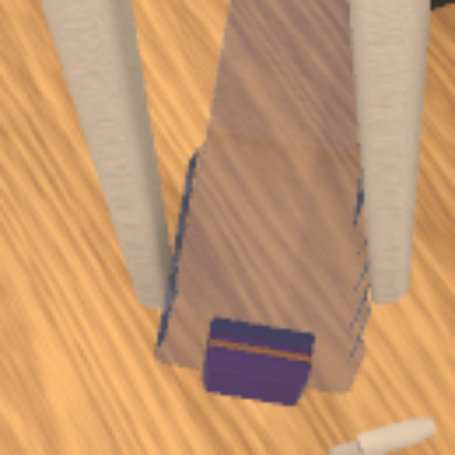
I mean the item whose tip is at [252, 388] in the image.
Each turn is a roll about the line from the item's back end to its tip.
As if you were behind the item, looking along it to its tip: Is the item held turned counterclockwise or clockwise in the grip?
Counterclockwise
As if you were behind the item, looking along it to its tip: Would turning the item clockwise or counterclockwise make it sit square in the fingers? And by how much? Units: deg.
19° clockwise
